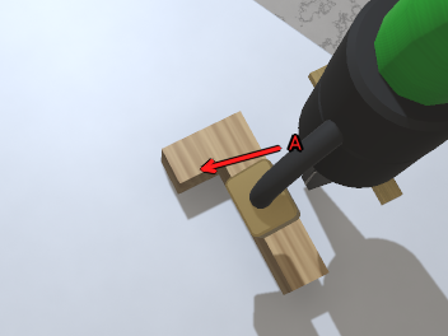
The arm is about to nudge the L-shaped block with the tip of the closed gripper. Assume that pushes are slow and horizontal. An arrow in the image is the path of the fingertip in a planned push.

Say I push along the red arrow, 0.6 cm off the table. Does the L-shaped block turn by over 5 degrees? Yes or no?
Yes

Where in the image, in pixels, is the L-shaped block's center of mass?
(247, 195)

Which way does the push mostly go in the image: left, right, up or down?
left
